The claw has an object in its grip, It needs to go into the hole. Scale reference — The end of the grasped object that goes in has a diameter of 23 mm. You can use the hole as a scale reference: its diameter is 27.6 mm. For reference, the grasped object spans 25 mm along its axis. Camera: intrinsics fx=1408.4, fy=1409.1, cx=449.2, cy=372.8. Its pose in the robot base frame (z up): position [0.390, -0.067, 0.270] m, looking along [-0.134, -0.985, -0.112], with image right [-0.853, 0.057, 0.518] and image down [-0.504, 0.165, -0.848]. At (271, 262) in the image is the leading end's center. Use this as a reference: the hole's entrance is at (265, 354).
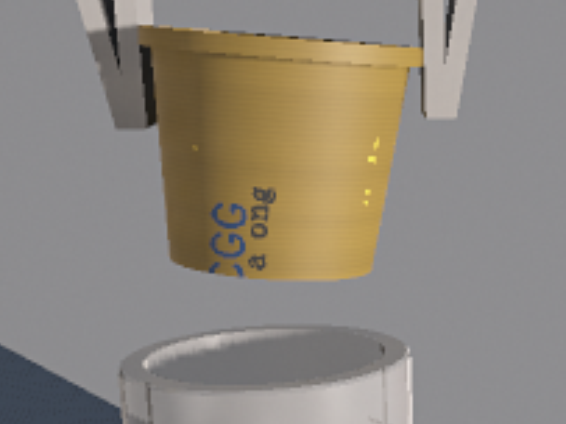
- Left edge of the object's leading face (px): (169, 256)
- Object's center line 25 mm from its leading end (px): (282, 39)
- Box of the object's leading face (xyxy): [170, 246, 371, 280]
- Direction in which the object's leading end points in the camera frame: [-0.08, 0.97, 0.23]
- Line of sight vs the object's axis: 81°
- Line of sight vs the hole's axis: 77°
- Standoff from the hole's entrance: 0.0104 m
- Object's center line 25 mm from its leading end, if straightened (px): (257, 38)
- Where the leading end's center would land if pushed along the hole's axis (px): (276, 350)
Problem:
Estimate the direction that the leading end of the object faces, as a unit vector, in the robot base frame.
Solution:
[-0.45, -0.07, -0.89]
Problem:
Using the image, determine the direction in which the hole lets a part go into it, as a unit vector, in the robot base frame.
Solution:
[-0.55, -0.08, -0.83]
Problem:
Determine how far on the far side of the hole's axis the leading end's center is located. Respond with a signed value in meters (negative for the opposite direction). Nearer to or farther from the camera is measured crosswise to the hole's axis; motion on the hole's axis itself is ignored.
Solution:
+0.0019
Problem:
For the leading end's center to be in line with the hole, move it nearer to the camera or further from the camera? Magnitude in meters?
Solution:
Nearer, 0.0019 m
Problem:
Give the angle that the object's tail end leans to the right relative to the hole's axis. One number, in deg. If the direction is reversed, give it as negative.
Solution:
+6
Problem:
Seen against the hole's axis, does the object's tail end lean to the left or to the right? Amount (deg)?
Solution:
Right, 6°
